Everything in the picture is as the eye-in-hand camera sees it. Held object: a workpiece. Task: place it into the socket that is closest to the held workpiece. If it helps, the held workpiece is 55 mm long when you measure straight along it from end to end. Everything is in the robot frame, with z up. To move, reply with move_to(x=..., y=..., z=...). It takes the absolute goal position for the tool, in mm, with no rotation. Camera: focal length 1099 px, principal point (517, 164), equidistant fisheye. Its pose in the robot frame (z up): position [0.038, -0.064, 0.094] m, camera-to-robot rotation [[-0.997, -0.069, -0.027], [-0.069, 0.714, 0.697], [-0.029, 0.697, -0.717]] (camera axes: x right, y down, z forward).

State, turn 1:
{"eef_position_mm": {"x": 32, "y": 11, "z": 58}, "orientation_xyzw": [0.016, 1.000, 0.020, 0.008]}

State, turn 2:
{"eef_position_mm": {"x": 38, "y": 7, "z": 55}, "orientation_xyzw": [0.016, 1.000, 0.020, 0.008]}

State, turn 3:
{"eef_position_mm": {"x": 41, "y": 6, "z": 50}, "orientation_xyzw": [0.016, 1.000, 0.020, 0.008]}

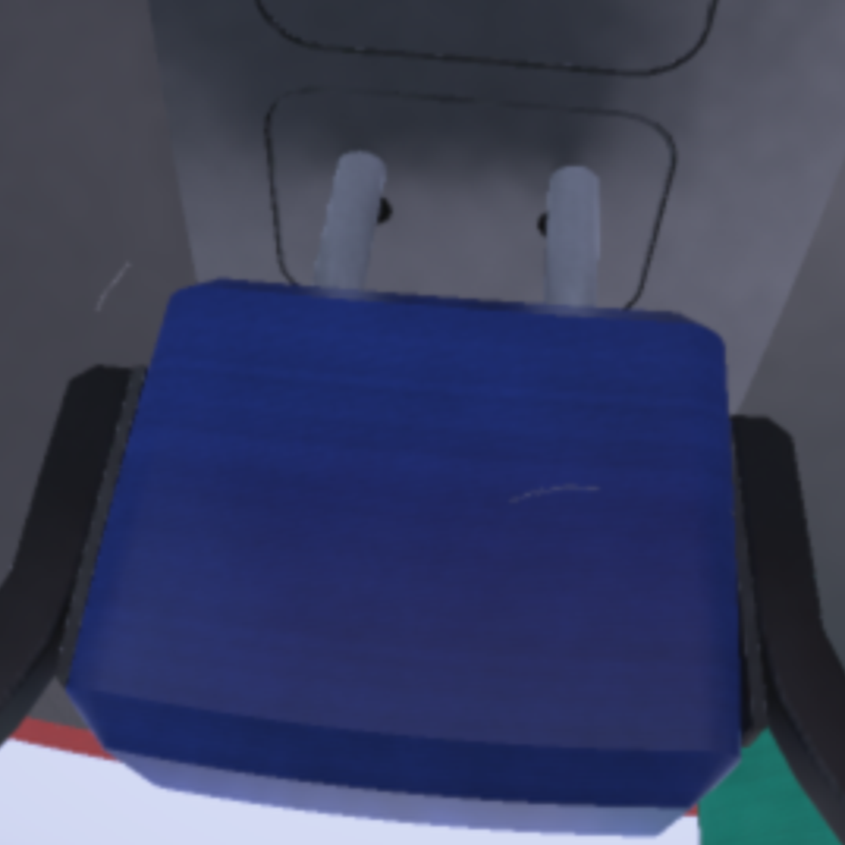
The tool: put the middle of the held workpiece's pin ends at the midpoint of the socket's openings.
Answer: move_to(x=41, y=15, z=47)
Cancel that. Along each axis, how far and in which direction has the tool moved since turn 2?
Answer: {"x": 3, "y": -1, "z": -5}
